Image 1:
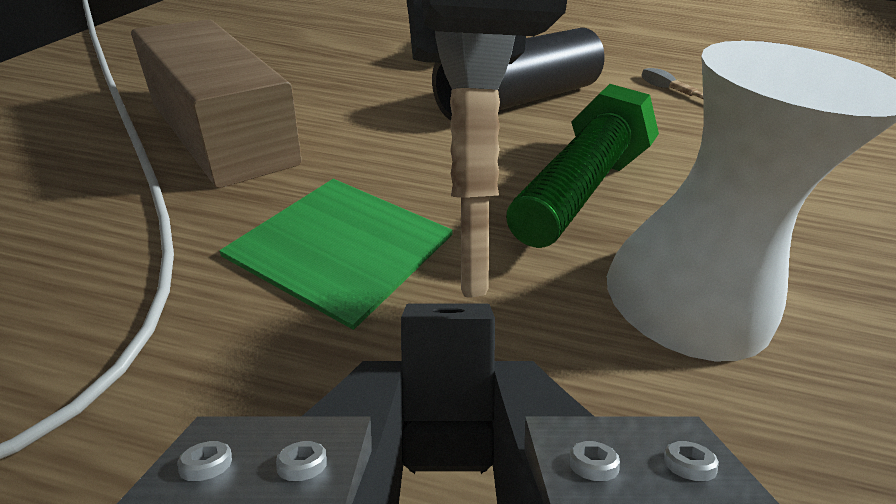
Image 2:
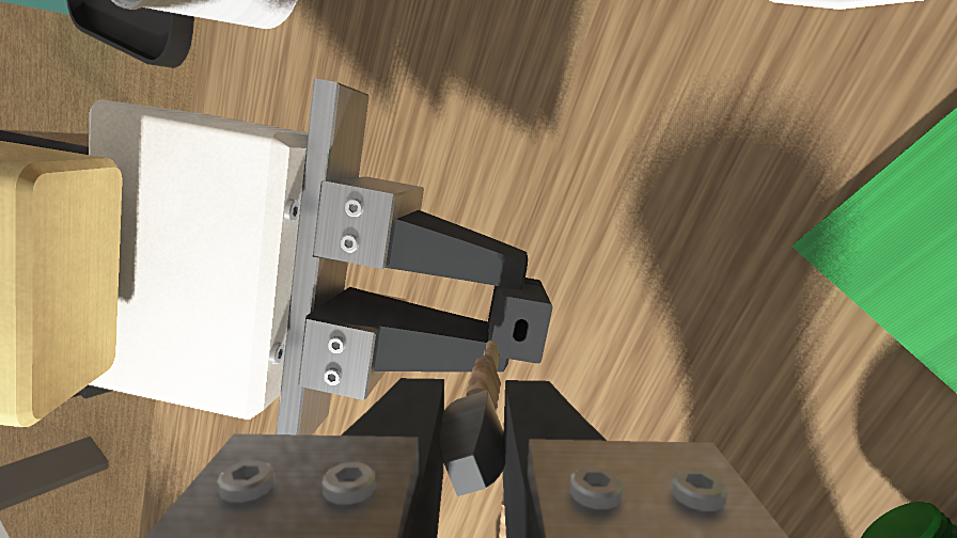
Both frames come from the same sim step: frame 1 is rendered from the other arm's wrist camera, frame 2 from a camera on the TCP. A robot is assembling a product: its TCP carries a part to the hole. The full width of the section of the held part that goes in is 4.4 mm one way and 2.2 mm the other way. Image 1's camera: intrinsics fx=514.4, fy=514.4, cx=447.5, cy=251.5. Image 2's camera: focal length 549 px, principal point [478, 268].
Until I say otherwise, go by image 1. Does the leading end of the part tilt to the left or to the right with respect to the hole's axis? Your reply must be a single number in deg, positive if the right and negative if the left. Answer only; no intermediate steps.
0
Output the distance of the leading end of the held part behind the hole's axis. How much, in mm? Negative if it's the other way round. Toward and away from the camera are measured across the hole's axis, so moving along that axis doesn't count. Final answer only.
-5.5
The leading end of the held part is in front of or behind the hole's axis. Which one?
In front
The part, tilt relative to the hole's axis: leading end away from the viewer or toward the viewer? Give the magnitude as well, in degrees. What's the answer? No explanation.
Away, 6 degrees
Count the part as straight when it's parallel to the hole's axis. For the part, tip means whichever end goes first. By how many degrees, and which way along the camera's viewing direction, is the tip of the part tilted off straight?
6° away from the camera
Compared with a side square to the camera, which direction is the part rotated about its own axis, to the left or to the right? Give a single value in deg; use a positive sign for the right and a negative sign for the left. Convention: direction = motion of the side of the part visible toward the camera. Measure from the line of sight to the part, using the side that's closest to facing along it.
33
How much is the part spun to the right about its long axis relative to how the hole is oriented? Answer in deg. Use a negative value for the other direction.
30
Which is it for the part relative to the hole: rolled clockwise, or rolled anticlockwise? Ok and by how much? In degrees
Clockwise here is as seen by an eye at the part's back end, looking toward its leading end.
Anticlockwise, 30 degrees
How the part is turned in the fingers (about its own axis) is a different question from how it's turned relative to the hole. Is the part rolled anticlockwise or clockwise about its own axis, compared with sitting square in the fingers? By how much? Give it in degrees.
Anticlockwise, 21 degrees
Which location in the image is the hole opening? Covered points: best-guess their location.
[447, 310]
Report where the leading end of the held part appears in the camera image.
[474, 295]
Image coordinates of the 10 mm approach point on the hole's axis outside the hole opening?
[447, 248]
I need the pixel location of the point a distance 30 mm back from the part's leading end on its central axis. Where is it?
[475, 85]
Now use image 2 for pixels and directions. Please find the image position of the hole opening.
[520, 330]
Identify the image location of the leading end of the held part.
[493, 348]
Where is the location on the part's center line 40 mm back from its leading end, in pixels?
[473, 438]
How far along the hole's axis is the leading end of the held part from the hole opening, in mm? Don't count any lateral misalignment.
3.6 mm
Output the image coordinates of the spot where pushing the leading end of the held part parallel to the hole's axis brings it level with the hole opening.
[492, 343]
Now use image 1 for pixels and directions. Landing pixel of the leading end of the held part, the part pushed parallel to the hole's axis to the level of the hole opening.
[474, 318]
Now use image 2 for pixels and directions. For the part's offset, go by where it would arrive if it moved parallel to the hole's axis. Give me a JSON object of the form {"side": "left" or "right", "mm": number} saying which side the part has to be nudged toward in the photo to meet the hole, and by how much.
{"side": "right", "mm": 6.6}
